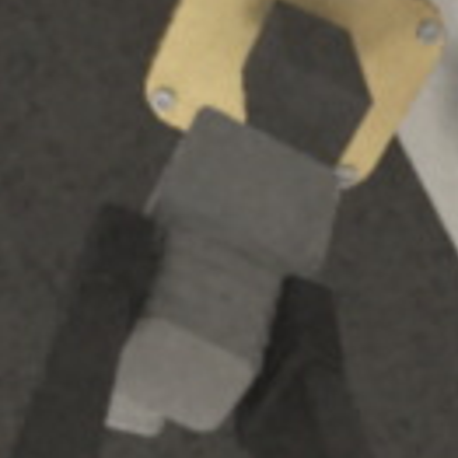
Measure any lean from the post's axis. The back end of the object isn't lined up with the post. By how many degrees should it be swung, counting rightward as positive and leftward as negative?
+14°
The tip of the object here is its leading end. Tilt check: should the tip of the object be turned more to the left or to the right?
left
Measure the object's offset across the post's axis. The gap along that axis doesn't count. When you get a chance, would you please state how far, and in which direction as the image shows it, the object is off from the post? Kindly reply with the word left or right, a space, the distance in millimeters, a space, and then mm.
left 15.0 mm
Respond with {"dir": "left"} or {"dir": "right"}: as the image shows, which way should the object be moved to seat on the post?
{"dir": "right"}
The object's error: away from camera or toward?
Away from the camera.
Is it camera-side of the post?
No.
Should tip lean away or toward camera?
away
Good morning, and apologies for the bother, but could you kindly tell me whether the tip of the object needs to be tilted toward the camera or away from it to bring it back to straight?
Away
